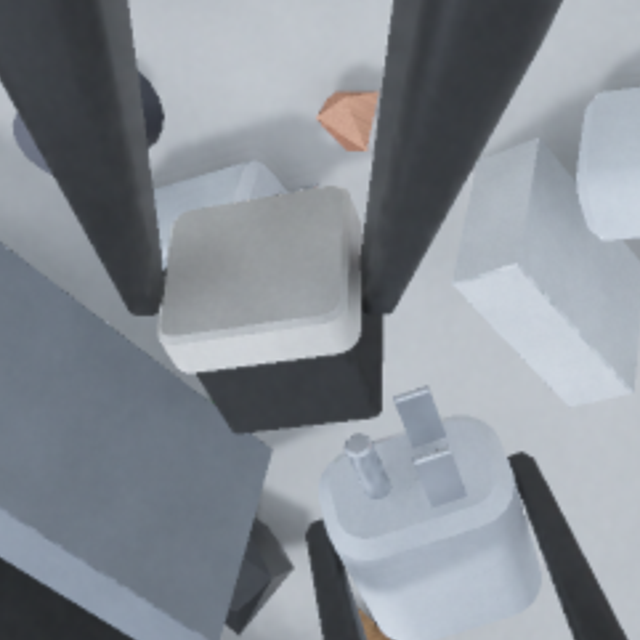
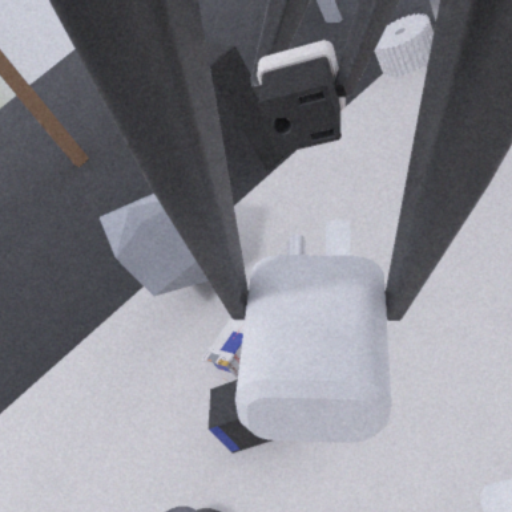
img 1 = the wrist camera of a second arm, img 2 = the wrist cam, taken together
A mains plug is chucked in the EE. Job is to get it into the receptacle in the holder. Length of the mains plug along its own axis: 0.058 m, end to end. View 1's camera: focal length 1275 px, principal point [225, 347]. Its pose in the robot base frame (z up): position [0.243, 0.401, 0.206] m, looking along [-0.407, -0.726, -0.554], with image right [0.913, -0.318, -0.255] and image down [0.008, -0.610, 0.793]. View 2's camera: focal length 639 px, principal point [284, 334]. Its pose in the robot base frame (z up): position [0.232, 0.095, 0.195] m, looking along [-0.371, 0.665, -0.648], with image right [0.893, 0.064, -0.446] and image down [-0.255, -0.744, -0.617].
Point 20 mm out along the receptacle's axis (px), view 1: [345, 443]

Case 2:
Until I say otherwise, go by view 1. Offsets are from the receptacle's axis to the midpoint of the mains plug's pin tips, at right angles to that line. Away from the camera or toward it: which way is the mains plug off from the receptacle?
away
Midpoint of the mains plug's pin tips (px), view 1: [391, 432]
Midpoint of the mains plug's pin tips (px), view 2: [318, 239]
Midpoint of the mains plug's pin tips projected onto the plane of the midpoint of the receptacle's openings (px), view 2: [319, 155]
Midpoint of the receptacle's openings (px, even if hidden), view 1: [307, 368]
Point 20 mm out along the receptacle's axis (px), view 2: [298, 161]
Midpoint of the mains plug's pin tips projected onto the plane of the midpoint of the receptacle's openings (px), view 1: [327, 291]
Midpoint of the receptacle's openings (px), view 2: [300, 121]

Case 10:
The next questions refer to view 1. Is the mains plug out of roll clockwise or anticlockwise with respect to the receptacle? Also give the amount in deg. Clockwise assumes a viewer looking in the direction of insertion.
15.0° clockwise
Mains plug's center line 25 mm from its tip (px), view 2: [316, 308]
